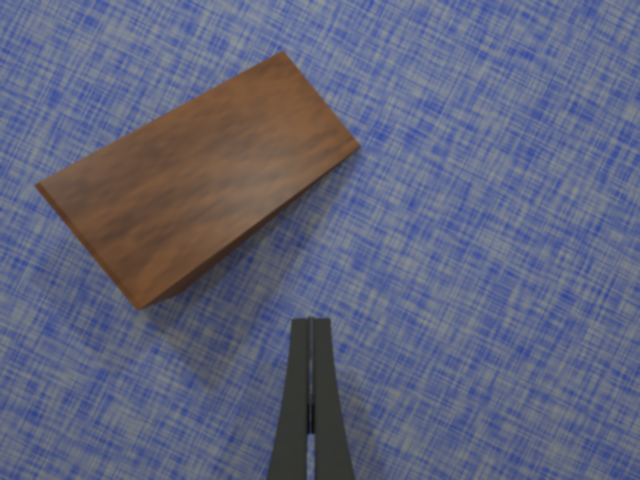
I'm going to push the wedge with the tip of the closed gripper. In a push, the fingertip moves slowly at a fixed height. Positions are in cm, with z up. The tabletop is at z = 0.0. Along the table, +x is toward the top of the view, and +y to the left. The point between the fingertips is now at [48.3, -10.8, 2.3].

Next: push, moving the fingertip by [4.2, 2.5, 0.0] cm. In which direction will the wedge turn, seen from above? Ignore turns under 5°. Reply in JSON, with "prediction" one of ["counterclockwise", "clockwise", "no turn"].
{"prediction": "counterclockwise"}

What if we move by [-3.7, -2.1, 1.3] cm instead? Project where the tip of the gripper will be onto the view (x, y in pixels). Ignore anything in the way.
[376, 455]

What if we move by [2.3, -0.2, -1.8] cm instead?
[315, 266]

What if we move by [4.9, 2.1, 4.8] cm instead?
[224, 174]
